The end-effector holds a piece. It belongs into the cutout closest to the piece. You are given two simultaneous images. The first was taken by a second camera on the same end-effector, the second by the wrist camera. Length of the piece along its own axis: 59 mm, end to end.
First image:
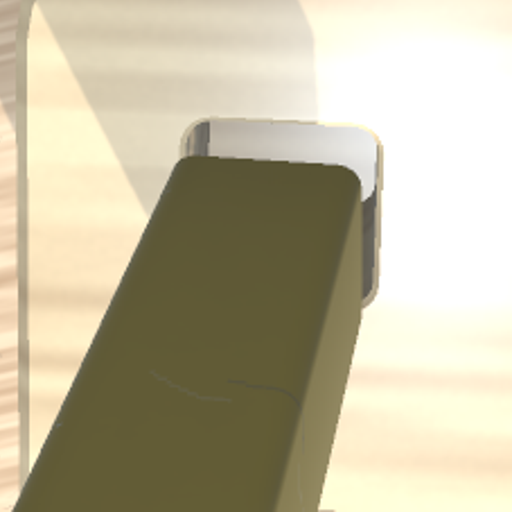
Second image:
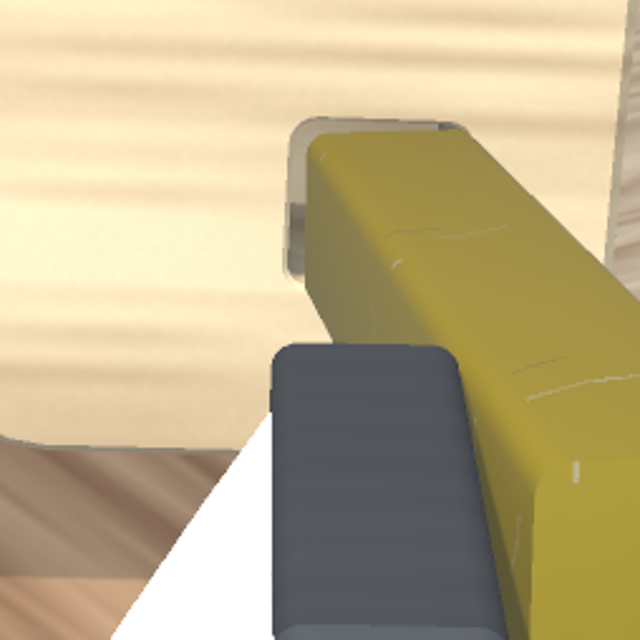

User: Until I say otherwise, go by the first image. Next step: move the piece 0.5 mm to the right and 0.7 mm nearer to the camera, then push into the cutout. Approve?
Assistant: Not yet. Tilt the piece's rear end 6° to the right and 6° nearer to the camera, pivoting on its tip. Then make that move, and guide it straight in.
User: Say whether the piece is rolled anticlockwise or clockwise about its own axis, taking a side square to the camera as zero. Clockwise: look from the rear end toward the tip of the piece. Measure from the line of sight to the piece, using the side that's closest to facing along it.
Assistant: anticlockwise
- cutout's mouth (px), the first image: [280, 215]
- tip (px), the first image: [267, 245]
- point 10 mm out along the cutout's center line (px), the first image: [270, 283]
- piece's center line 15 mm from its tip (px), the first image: [222, 379]
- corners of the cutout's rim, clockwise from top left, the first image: [186, 121], [379, 129], [372, 308], [183, 299]
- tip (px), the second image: [391, 216]
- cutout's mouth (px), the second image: [378, 207]
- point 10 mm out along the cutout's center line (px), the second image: [391, 261]
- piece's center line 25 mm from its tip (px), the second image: [477, 333]
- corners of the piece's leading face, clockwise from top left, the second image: [306, 133], [477, 128], [473, 297], [304, 303]
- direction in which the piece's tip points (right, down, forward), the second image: [-0.16, -0.13, 0.98]
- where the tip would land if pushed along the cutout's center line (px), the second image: [386, 199]
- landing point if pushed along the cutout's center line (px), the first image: [270, 224]
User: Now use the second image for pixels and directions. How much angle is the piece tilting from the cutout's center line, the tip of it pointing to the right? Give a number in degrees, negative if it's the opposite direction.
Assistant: -8
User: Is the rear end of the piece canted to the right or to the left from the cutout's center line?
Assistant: right
